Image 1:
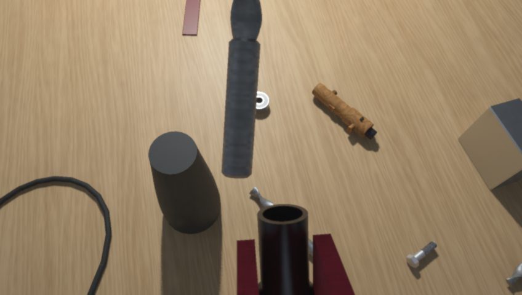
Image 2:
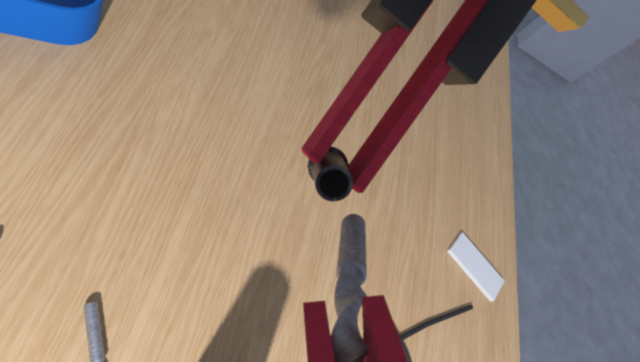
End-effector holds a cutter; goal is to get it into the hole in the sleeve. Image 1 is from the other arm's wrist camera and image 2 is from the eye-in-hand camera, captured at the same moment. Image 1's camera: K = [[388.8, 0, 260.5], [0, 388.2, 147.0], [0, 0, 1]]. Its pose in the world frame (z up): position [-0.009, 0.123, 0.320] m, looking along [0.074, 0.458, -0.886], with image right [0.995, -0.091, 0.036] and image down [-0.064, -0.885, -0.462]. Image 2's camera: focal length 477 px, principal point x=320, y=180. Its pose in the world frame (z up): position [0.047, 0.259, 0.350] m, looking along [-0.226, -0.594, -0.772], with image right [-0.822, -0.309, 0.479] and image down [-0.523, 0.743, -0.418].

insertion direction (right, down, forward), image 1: [0.05, 0.97, 0.23]
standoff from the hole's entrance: 9.5 mm
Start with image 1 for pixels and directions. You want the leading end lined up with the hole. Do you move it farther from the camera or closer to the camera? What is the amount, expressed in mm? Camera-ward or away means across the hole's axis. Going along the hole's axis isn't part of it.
5.9 mm closer
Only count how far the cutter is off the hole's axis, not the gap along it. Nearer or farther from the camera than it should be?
farther
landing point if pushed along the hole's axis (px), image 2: x=349, y=214
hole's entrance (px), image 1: x=282, y=213
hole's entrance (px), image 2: x=334, y=183
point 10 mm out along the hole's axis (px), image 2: x=337, y=192
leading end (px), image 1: x=236, y=176
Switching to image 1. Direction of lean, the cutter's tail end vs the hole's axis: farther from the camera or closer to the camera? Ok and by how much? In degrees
6° farther
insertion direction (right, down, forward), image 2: [-0.08, -0.29, 0.95]
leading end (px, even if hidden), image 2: x=353, y=224
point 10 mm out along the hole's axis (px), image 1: x=281, y=178
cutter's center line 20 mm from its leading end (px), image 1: x=240, y=105
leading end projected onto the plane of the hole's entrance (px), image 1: x=238, y=207
